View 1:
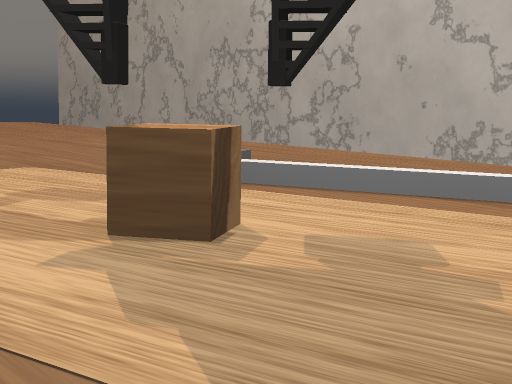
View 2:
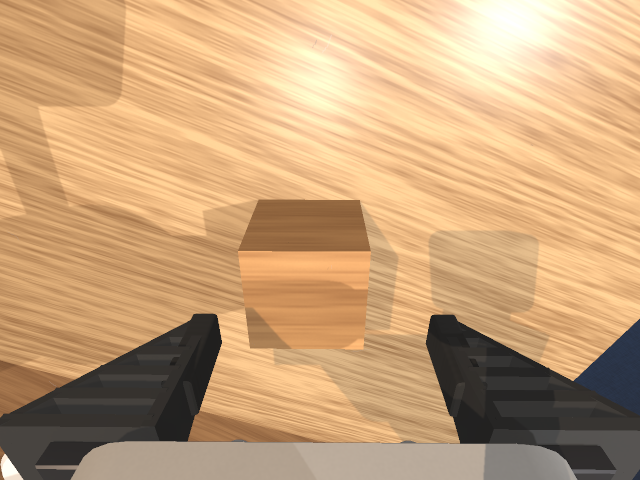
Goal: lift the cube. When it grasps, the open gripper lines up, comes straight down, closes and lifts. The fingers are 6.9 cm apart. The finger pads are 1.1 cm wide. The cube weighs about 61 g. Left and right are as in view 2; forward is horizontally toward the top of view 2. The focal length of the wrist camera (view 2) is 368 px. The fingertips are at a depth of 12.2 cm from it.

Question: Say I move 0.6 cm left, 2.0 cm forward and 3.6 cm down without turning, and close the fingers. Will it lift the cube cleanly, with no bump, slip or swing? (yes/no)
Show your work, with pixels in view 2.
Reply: Open fingertips: (221, 226) and (397, 226)
Their height above the table: 2.9 cm
Way in: clear.
The fingers overlap it by 1.8 cm from their tips.
Width at the pads: 4.6 cm
Once gripped, the pads press on it head-on.
Weight: about 61 g
Center of mass: (307, 270), 2.3 cm horizontally from the middle of where it's gripped
The pads can hold that.
Answer: yes

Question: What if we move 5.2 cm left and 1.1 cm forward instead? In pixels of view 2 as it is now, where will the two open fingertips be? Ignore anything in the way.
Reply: (53, 301) and (268, 302)

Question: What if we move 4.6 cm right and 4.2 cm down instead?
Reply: (350, 262) and (511, 262)
